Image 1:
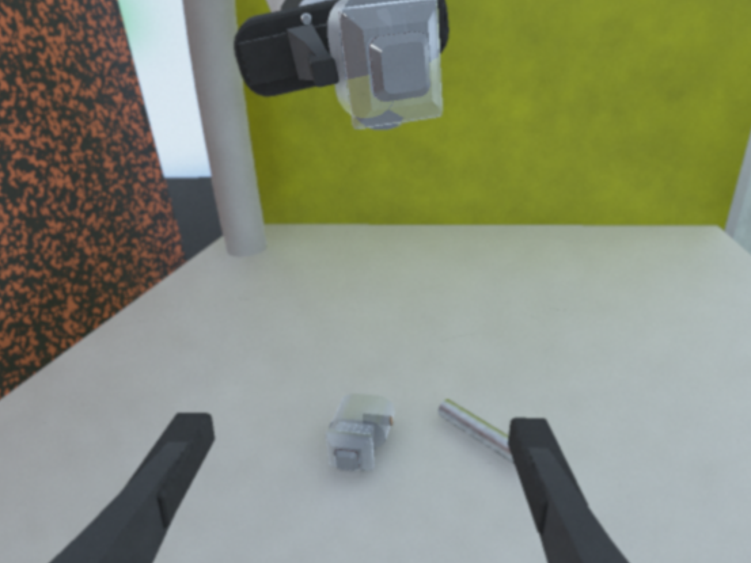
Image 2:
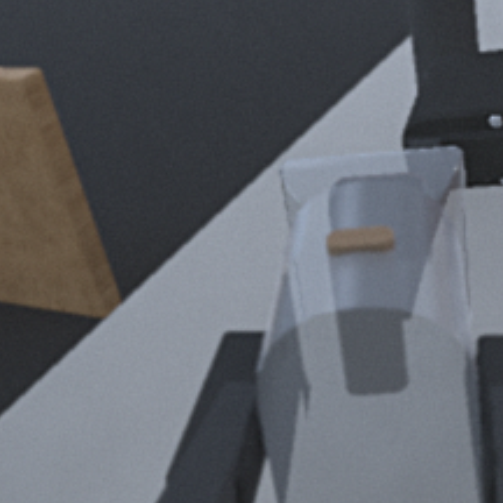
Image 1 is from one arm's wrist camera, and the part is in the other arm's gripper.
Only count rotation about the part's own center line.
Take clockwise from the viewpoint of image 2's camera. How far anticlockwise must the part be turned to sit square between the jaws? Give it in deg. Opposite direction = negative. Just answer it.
-5
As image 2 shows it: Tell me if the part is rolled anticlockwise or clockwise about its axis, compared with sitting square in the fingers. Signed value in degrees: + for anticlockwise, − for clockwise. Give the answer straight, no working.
+5
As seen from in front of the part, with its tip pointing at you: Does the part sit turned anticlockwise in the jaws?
No
